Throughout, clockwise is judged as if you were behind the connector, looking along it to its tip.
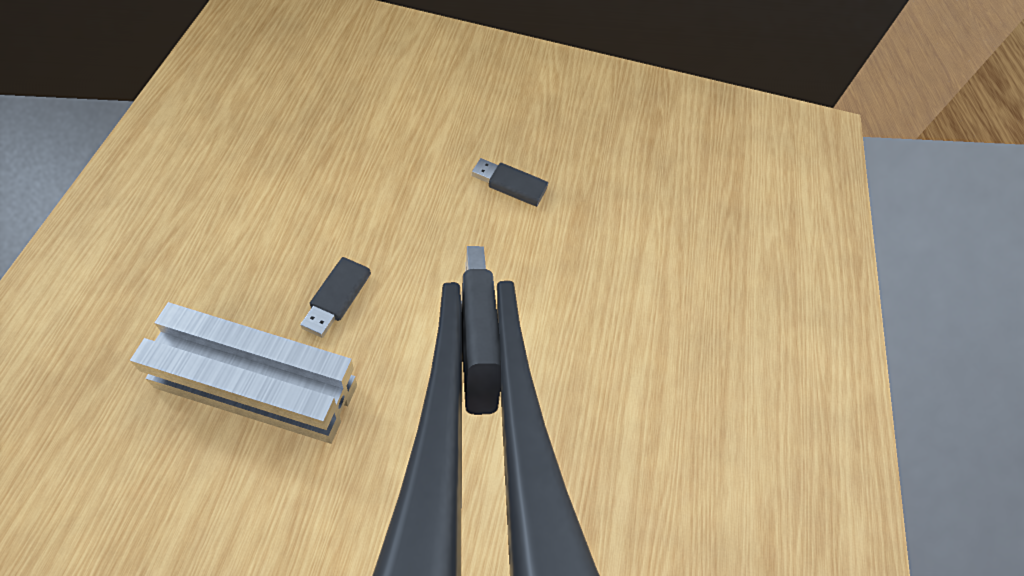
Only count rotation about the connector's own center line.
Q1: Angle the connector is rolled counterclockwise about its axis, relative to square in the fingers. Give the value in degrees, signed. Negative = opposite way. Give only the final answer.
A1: -4.9
